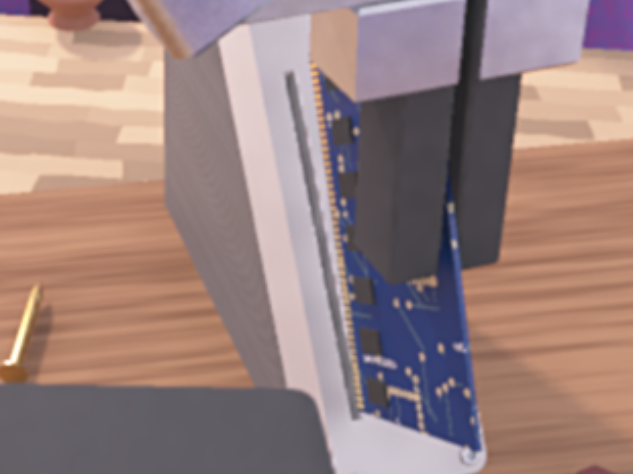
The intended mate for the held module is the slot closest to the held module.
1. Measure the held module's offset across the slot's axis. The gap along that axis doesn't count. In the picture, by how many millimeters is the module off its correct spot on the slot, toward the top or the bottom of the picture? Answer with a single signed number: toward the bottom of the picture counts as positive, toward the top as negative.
-2.0 mm

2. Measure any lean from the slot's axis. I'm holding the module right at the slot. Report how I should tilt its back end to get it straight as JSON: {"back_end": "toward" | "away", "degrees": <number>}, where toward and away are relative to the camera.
{"back_end": "toward", "degrees": 3}

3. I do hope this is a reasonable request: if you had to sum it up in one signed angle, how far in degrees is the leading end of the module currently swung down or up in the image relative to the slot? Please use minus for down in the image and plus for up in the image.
+8°
